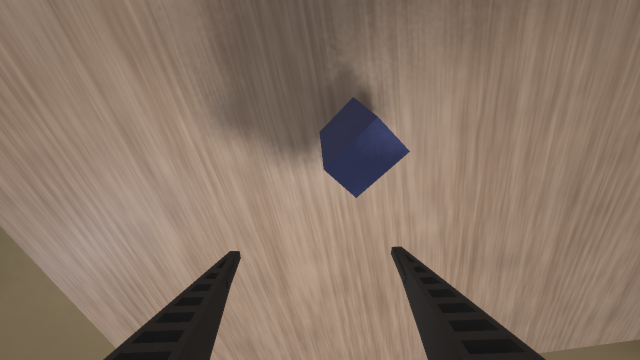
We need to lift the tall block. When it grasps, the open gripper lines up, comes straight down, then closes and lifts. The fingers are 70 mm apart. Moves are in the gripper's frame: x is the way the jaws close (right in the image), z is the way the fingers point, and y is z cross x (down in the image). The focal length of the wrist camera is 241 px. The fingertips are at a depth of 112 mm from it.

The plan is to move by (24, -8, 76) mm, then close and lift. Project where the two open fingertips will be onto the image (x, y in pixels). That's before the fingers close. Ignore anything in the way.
(298, 171) and (393, 169)

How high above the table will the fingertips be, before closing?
43 mm

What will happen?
It slips out of the fingers as they lift.

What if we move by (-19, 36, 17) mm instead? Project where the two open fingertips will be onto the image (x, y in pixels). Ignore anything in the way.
(224, 282) and (343, 278)

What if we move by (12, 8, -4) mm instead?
(265, 274) and (416, 269)

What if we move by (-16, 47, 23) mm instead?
(237, 286) and (347, 282)

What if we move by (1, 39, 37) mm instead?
(265, 260) and (369, 257)

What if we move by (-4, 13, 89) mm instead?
(266, 189) and (352, 187)

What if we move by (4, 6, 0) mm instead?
(250, 263) and (397, 258)

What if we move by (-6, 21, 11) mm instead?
(241, 269) and (370, 265)

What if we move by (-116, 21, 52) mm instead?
(93, 228) and (197, 226)
